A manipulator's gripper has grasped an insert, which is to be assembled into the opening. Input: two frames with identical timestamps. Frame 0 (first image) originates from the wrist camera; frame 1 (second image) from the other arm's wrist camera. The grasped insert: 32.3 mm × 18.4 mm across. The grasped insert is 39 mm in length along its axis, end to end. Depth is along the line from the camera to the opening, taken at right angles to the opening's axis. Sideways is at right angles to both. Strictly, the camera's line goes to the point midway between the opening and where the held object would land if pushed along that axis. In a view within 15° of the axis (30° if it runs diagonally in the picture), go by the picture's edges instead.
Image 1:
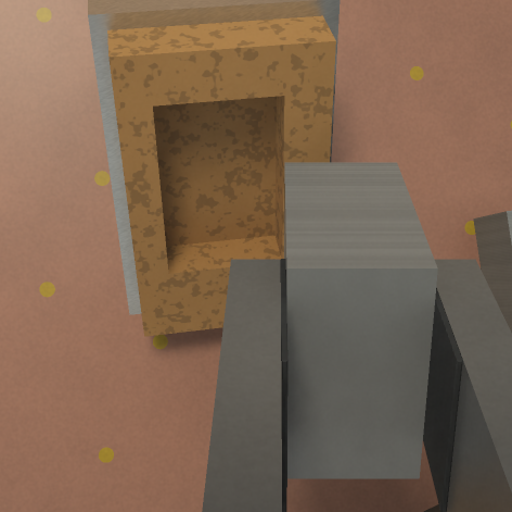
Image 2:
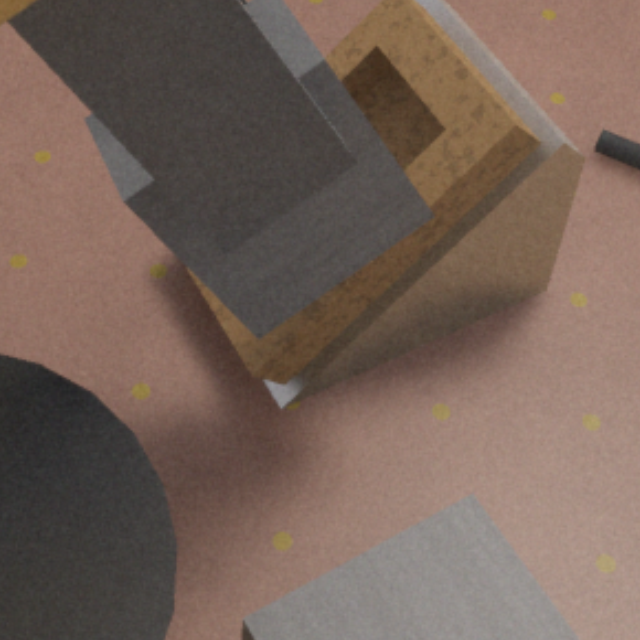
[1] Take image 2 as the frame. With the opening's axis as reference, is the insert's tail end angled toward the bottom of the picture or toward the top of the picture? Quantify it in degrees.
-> up, 17°
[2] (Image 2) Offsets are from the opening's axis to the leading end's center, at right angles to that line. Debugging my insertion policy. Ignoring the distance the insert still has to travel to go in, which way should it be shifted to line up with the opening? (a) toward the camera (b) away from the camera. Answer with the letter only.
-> b
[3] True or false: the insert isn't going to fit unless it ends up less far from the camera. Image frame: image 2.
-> False
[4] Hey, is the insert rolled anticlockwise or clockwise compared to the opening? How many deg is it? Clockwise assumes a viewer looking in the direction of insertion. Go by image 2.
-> clockwise, 1°
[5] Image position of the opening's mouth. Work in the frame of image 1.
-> (223, 190)
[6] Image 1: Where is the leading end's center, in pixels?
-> (337, 252)
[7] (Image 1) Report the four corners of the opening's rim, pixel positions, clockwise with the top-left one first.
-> (152, 106), (284, 95), (282, 261), (168, 273)
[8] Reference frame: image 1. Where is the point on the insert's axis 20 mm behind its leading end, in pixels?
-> (346, 308)
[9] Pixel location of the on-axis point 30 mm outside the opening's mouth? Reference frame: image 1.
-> (247, 303)
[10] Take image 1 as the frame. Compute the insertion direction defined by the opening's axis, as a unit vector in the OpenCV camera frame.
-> [-0.17, -0.62, 0.77]
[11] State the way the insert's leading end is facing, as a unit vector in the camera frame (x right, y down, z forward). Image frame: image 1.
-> [0.00, -0.42, 0.91]
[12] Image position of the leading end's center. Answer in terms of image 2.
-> (322, 238)
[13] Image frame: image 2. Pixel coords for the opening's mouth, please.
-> (335, 159)
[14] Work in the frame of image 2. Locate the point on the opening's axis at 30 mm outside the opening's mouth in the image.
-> (232, 104)
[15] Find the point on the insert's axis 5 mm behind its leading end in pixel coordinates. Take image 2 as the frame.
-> (308, 221)
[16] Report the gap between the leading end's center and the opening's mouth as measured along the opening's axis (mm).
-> 13.5 mm
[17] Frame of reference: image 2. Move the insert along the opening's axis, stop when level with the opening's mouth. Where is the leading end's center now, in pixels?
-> (366, 258)
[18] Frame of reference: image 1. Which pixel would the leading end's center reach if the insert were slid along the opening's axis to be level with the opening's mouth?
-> (321, 206)
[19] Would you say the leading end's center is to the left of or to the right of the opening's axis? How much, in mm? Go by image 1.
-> right, 16.2 mm
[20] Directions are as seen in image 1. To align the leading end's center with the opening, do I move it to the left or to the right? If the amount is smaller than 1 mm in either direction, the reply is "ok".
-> left
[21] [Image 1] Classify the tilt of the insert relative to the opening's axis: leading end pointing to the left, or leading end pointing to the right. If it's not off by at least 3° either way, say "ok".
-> right
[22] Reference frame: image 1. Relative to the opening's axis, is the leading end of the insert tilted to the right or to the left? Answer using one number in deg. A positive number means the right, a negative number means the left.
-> +6
